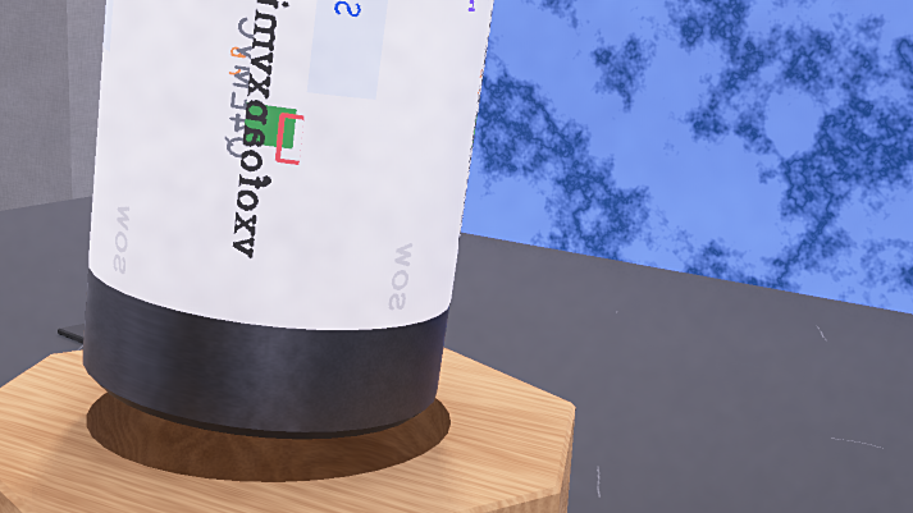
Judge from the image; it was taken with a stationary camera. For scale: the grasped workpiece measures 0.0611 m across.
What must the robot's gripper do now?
Swing the grasped workpiece's top 5° to the left, pivoting on its bottom. Shift the grasped workpiece 1.7 mm to the right. Then push it straight in.
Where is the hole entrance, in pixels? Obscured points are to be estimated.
x=272, y=413
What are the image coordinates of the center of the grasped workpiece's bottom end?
x=262, y=379
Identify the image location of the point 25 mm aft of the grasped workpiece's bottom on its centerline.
x=277, y=240
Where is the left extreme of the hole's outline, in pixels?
x=87, y=412
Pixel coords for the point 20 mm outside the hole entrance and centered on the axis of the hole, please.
x=273, y=304
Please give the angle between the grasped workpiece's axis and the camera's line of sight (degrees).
72°
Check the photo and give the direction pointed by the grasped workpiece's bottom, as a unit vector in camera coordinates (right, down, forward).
[-0.15, 0.95, 0.27]
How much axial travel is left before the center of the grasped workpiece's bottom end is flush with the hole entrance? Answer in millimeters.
6.2 mm
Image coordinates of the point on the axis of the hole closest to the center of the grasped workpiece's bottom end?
x=272, y=380
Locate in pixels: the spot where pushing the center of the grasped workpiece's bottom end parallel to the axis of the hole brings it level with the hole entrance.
x=262, y=412
